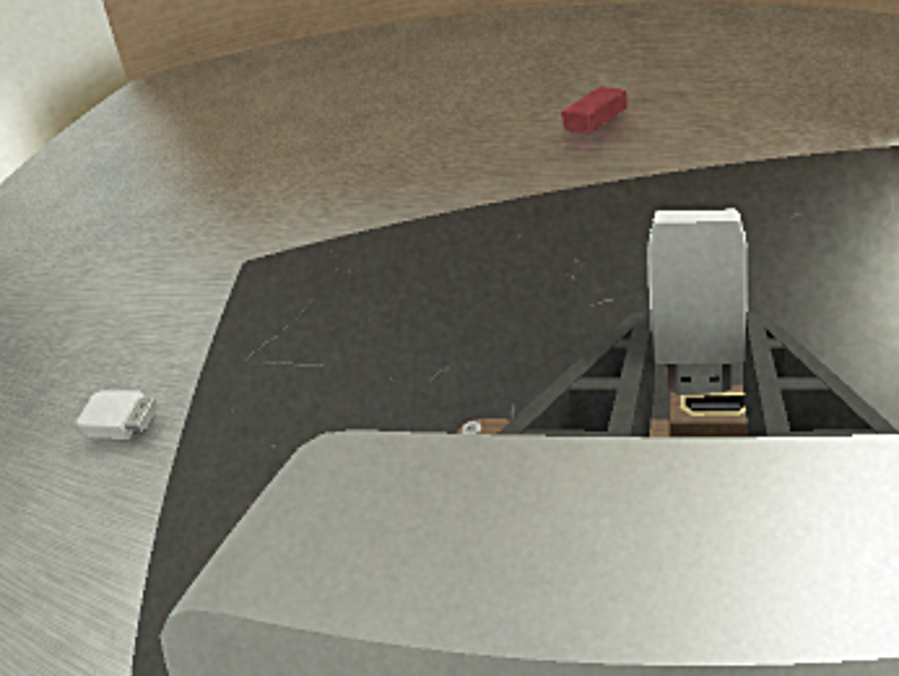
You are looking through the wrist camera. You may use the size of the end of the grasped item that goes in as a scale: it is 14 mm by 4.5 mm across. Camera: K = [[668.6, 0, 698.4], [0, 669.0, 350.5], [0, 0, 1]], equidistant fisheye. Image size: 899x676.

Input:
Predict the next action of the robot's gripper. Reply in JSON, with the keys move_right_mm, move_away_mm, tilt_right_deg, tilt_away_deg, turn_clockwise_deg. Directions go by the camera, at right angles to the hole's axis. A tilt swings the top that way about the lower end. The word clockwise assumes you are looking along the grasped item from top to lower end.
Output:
{"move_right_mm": 3.6, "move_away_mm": 1.8, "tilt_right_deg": 1, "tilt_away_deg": -12, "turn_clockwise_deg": 0}
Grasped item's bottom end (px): (700, 389)
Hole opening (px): (715, 404)
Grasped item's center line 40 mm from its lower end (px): (696, 218)
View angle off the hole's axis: 42°
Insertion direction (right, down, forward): [0.01, 0.72, 0.69]
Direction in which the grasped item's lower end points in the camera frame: [0.02, 0.85, 0.52]
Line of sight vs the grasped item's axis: 55°
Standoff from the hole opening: 6.8 mm
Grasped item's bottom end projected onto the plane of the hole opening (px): (700, 409)
